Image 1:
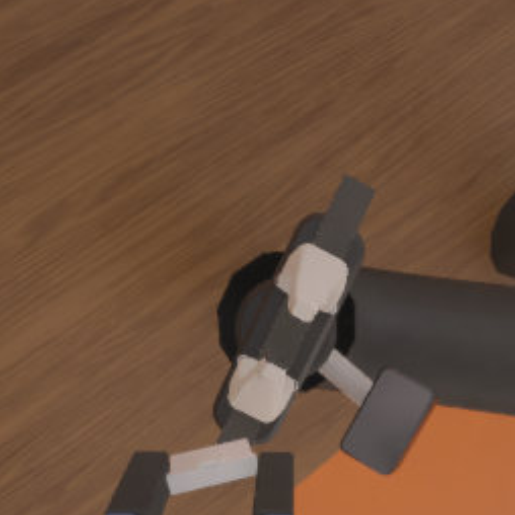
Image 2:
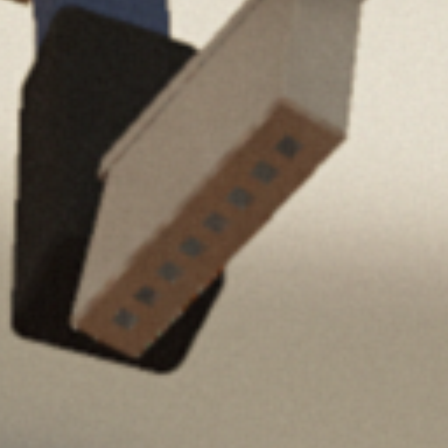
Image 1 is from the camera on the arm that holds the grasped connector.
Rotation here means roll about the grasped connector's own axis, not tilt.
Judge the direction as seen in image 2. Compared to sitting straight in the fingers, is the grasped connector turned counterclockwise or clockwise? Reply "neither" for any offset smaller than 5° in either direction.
Clockwise

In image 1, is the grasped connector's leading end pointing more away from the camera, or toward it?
Away

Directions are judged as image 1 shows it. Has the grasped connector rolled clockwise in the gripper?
No
